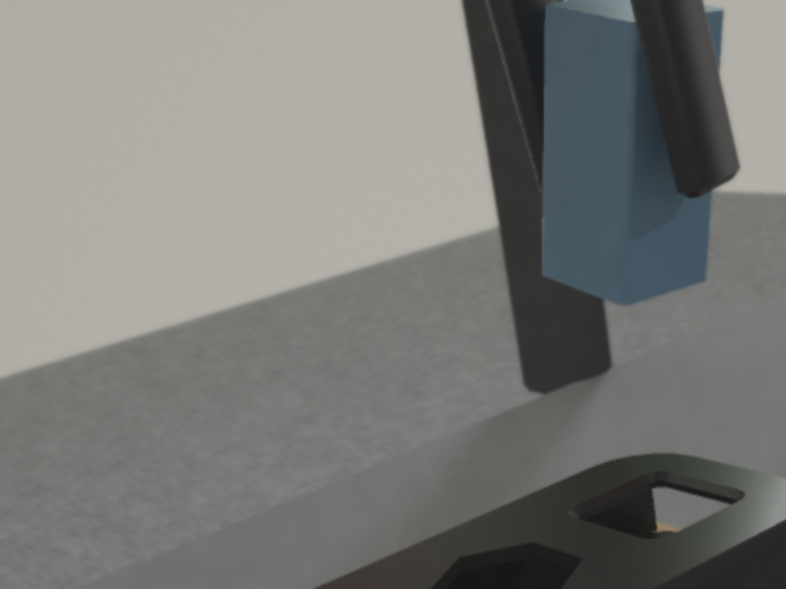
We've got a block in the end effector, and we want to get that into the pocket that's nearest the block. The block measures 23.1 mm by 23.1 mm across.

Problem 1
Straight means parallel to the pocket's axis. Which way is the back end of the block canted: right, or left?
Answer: It's canted right.
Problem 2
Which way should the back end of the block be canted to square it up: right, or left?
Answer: It should be canted left.
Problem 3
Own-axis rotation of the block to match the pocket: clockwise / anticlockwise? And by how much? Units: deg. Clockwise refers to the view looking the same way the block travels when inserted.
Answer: Clockwise, 1°
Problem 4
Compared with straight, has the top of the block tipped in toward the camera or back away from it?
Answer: It has tipped 7 degrees in toward the camera.
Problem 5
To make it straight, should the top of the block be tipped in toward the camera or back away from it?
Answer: It should be tipped 7 degrees back away from the camera.
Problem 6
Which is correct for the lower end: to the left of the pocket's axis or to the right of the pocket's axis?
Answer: Left
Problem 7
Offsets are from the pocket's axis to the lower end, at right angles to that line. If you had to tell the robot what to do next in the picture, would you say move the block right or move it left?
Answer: I'd say move it right.
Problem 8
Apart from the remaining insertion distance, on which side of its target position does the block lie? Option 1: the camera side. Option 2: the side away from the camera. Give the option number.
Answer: 1
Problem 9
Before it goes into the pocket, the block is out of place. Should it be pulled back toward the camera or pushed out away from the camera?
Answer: Pushed out
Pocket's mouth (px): (656, 503)
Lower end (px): (624, 276)
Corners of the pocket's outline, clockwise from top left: (570, 511), (657, 472), (743, 494), (655, 537)
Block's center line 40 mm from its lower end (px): (632, 61)
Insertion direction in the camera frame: [0.13, 0.93, 0.34]
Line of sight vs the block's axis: 71°
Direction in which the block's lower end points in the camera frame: [-0.02, 0.89, 0.45]
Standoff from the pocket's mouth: 49 mm
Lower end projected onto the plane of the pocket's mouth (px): (653, 515)
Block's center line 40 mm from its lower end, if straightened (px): (597, 59)
